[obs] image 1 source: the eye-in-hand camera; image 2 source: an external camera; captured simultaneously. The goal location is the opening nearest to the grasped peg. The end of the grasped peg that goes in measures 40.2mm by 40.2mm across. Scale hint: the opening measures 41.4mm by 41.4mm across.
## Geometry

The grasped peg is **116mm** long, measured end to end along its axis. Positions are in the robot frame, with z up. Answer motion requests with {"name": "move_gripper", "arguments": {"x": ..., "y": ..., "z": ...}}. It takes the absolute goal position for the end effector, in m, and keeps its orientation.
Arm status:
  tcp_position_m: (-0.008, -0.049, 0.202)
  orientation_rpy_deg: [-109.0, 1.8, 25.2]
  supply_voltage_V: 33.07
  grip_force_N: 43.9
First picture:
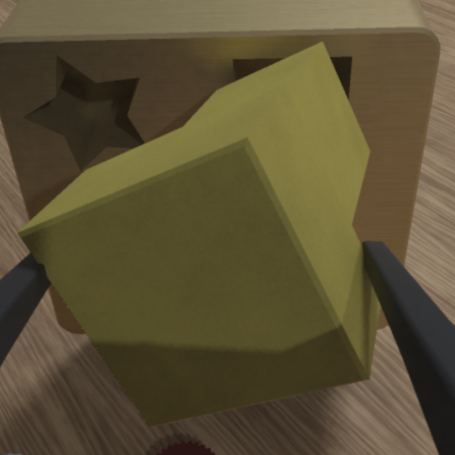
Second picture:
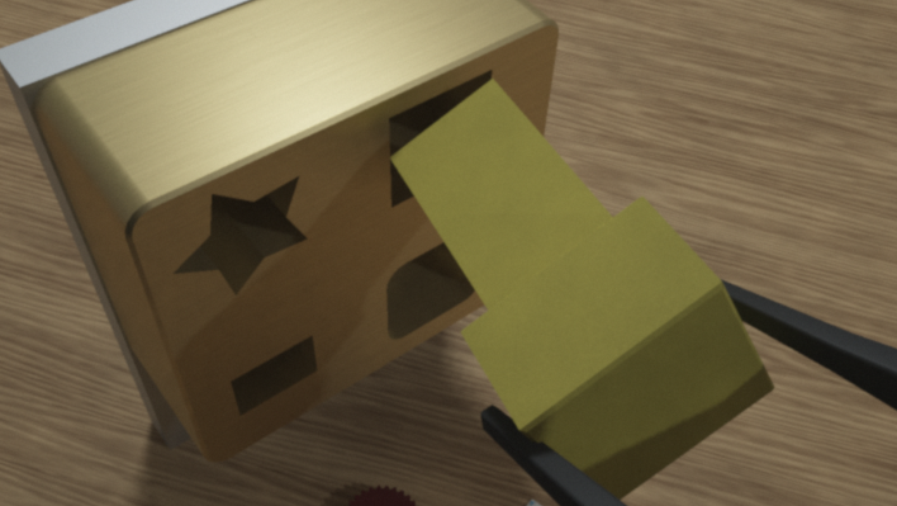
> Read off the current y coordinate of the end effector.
-0.049 m
